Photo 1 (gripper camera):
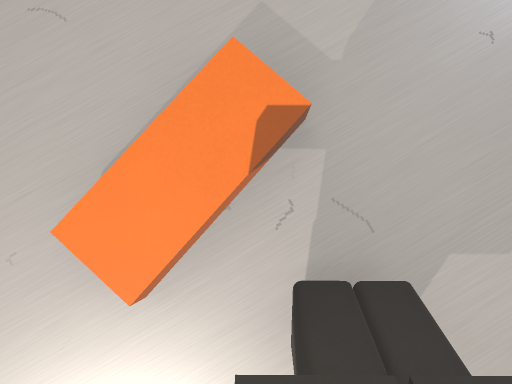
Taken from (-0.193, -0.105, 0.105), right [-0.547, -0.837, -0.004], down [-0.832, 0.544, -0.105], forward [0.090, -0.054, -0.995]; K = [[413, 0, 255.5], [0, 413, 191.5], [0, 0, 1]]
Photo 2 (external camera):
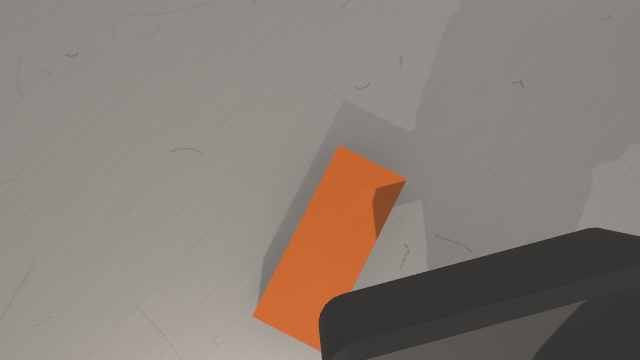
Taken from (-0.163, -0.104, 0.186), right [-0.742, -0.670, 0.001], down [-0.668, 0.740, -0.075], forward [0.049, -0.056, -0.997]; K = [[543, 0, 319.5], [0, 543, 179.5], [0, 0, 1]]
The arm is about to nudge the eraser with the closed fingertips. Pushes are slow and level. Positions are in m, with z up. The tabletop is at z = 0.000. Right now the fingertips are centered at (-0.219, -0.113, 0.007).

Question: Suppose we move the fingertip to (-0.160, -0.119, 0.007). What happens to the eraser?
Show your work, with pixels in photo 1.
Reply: The push goes from (348, 312) to (230, 90).
In photo 1, it goes mostly up.
The center of mass is at (187, 171).
The push's line passes right of the center of mass.
Pushing up, right of the center of mass, turns it counterclockwise.
Answer: It slides, and turns counterclockwise by about 45° (seen from above).
